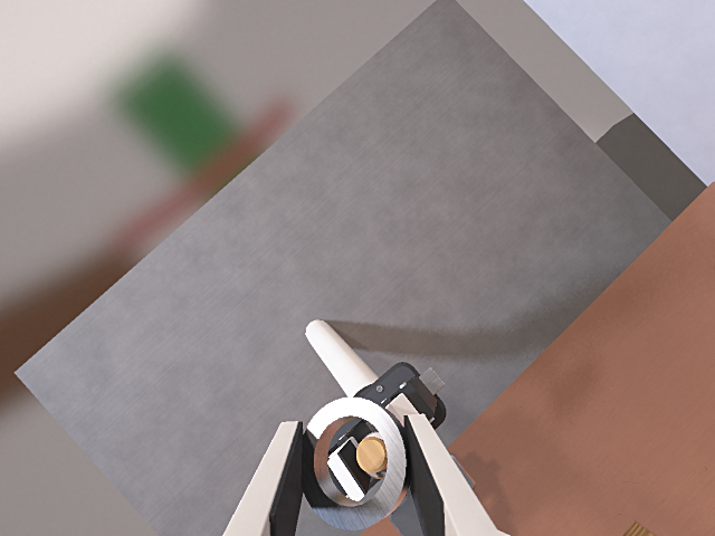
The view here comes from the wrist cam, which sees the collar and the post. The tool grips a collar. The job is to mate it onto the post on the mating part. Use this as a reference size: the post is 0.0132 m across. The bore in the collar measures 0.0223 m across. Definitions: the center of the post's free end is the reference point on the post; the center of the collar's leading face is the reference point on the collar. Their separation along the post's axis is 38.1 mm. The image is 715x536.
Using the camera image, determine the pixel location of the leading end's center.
(360, 457)
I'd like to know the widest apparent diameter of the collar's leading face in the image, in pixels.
122 px
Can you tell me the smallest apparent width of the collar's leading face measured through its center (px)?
100 px
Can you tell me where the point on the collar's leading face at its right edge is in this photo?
(412, 457)
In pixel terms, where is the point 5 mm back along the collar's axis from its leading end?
(355, 457)
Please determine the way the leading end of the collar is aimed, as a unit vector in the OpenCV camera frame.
[0.33, 0.45, 0.83]
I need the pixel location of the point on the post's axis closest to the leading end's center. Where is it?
(355, 454)
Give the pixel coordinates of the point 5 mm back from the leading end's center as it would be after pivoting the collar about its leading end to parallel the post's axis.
(358, 457)
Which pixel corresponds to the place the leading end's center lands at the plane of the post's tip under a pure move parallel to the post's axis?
(375, 456)
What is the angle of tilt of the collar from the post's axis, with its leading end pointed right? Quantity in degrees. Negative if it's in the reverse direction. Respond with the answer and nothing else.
+10
